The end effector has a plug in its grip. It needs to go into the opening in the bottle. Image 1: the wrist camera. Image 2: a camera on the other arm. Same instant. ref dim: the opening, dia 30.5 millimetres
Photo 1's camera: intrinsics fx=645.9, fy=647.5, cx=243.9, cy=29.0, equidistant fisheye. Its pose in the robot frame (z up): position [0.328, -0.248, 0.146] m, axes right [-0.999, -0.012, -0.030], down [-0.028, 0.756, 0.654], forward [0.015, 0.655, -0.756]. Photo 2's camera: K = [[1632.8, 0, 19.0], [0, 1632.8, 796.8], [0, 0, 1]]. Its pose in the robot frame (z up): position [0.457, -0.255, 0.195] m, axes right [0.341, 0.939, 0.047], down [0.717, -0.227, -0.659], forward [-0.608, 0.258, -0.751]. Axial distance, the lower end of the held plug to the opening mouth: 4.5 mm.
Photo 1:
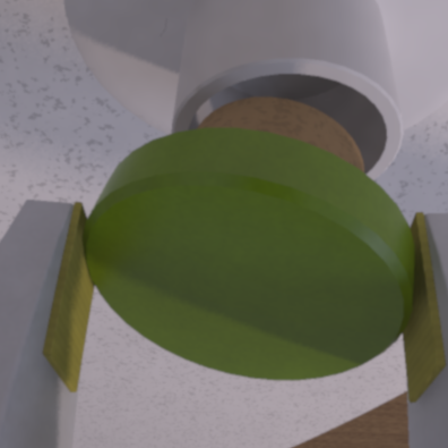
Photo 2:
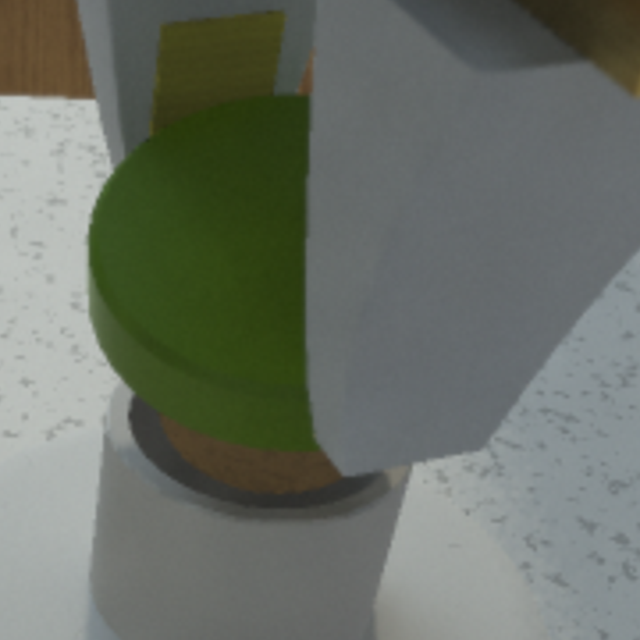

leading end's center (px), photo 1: x=275, y=167
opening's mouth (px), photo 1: x=287, y=144
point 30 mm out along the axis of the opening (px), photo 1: x=289, y=328
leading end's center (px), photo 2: x=274, y=400
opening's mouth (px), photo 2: x=261, y=424
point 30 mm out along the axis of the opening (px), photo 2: x=308, y=176
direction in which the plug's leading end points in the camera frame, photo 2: [0.04, 0.46, 0.88]
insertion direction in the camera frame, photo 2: [-0.05, 0.66, 0.75]
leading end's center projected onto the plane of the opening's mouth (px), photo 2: x=267, y=433
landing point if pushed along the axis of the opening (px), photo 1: x=275, y=144
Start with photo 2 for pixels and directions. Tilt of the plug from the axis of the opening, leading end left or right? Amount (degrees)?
right, 2.0 degrees
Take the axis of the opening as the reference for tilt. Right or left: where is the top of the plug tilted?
left
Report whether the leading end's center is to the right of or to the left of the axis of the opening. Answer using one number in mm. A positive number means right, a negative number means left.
0.9
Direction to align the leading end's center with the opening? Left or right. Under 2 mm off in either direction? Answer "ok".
ok
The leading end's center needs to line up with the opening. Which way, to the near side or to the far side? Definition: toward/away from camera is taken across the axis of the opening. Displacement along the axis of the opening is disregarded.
far side
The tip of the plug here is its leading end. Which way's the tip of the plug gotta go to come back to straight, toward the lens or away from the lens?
Toward
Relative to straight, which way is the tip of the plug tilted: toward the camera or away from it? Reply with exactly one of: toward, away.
away
